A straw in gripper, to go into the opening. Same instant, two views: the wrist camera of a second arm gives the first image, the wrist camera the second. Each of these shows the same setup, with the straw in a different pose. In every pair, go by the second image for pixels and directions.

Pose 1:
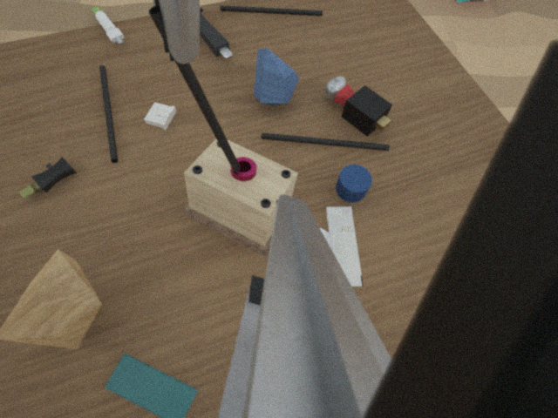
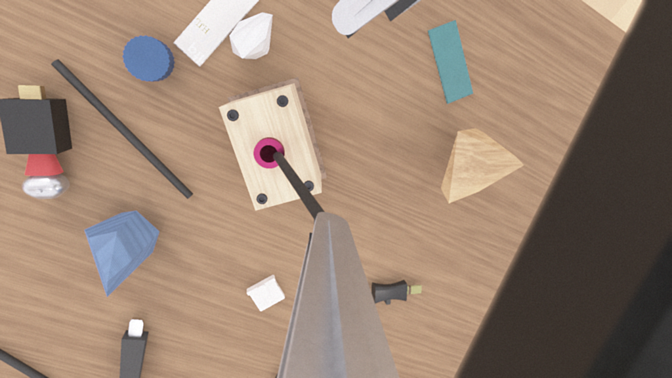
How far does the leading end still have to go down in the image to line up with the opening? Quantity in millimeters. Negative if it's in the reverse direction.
-1.0
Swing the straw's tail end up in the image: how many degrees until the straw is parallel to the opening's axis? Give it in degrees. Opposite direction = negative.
6
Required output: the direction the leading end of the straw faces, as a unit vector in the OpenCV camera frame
[-0.33, -0.38, 0.86]

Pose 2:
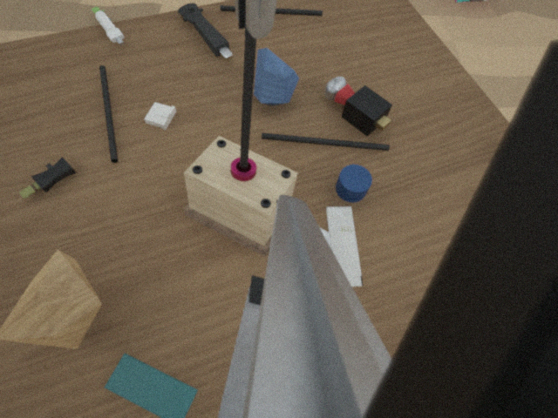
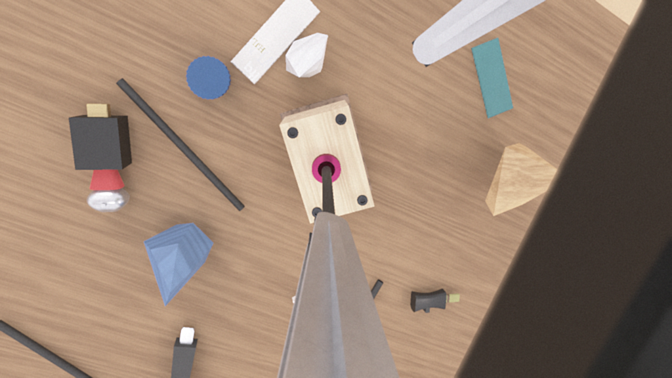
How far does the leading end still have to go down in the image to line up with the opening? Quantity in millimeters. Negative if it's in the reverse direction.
0.0
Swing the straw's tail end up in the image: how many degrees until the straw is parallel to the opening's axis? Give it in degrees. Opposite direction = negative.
0
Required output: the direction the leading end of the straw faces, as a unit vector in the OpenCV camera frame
[-0.02, -0.30, 0.95]

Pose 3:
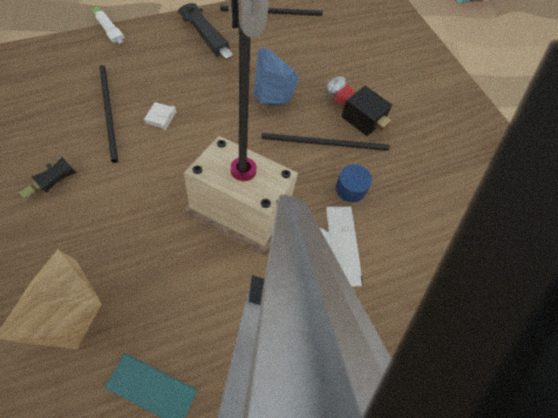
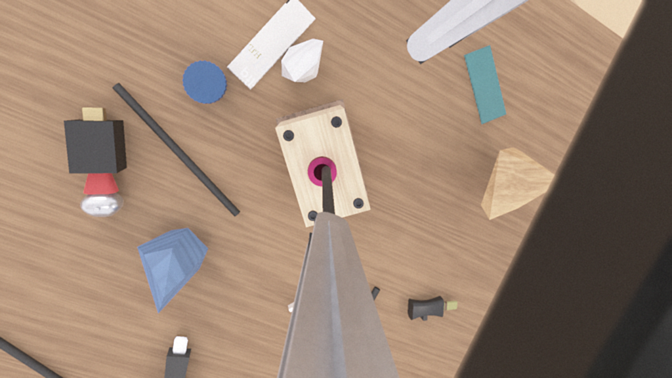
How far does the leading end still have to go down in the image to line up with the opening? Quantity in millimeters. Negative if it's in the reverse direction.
1.2
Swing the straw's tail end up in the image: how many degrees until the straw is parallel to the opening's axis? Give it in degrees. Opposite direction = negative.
3
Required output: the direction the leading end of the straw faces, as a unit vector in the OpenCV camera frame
[-0.02, -0.30, 0.95]

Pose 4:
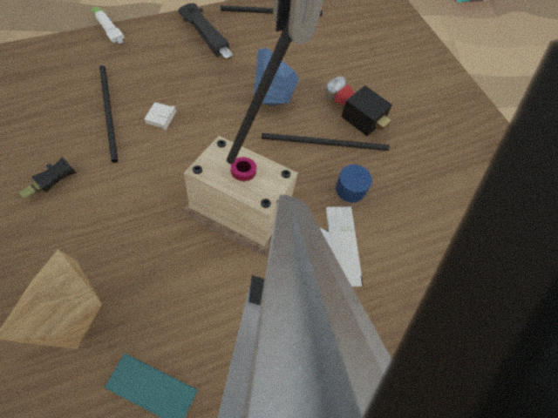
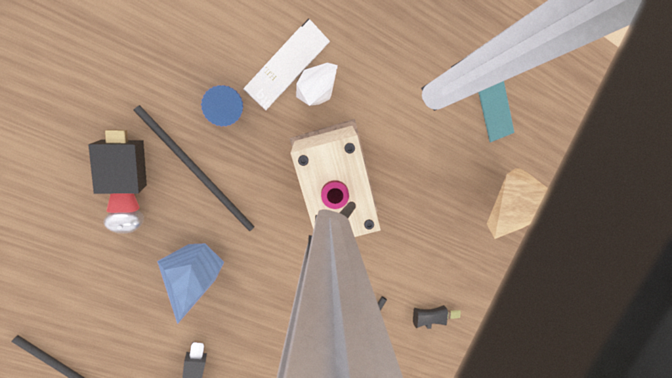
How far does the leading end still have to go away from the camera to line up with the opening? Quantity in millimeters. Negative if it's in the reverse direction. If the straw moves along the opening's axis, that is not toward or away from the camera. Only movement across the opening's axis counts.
-3.9
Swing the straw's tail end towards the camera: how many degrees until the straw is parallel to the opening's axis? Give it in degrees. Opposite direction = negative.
-14
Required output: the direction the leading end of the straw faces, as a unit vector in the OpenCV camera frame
[0.15, -0.08, 0.99]

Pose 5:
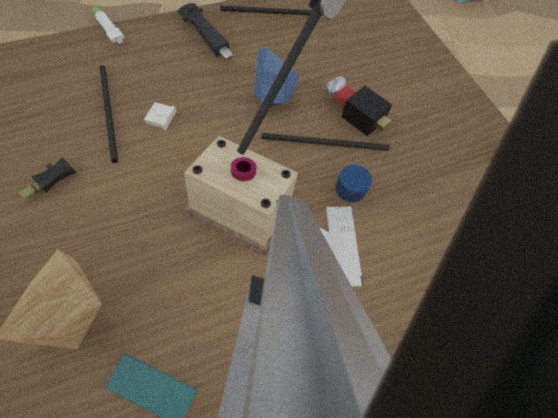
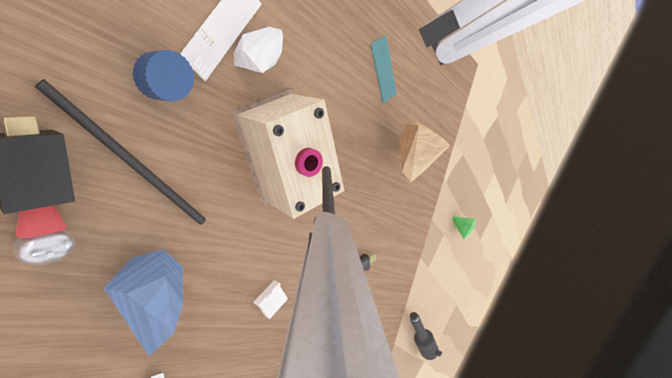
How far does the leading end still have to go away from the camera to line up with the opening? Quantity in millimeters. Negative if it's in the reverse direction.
-2.2
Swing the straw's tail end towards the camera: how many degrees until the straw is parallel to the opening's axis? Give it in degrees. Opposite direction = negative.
-32
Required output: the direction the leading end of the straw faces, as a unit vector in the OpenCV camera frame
[-0.02, -0.30, 0.95]
